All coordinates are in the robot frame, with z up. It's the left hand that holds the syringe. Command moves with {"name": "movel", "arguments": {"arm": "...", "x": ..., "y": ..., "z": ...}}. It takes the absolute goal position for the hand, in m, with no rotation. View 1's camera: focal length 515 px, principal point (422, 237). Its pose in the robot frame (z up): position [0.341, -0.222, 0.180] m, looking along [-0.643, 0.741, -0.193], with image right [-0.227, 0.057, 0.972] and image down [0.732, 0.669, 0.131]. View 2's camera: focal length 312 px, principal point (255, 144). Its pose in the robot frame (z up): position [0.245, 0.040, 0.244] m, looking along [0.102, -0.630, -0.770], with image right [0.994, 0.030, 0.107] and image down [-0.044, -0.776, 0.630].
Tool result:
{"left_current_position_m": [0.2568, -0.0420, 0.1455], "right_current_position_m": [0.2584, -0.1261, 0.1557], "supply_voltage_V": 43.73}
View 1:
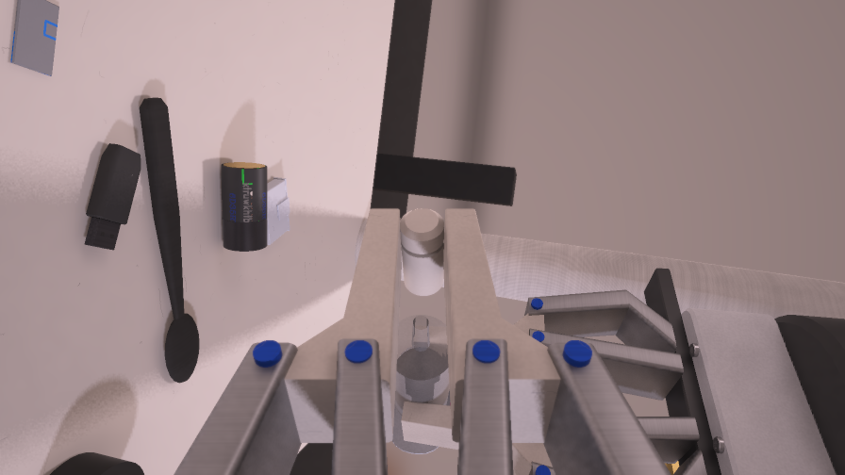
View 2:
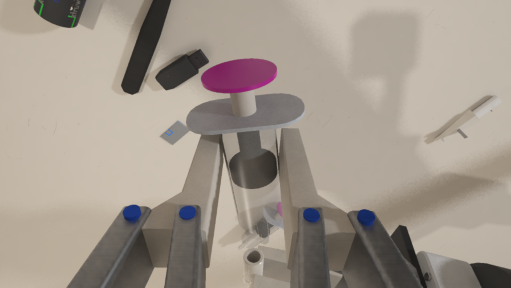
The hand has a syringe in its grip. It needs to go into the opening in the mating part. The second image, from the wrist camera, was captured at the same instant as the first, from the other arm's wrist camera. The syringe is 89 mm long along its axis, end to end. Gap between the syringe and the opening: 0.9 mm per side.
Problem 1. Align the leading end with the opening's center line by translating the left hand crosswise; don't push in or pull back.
{"name": "movel", "arguments": {"arm": "left", "x": 0.2515, "y": -0.0420, "z": 0.1454}}
